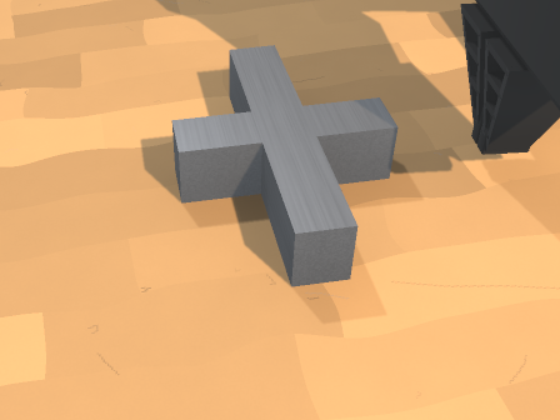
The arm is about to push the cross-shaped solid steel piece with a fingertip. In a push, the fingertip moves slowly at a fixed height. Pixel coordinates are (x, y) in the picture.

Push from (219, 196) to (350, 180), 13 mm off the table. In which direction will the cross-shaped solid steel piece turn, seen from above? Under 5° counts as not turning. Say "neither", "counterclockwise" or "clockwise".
counterclockwise
